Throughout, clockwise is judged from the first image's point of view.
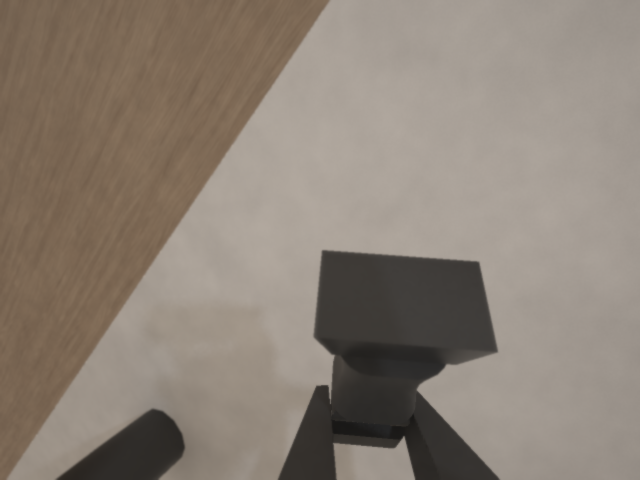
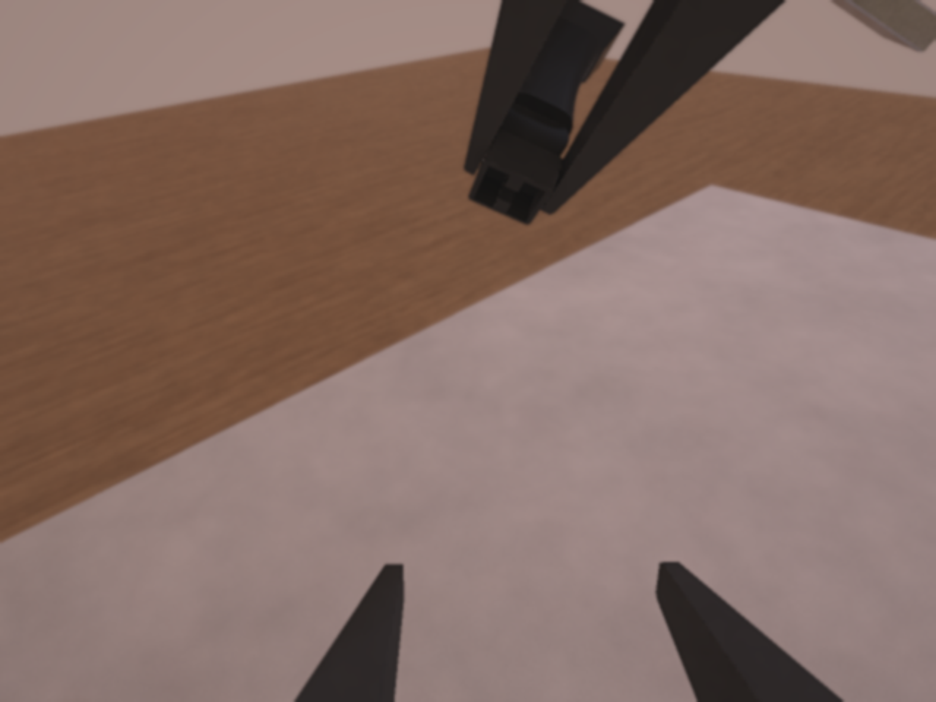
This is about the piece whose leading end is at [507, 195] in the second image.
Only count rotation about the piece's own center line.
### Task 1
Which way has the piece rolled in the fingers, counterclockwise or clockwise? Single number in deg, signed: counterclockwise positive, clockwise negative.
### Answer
-5
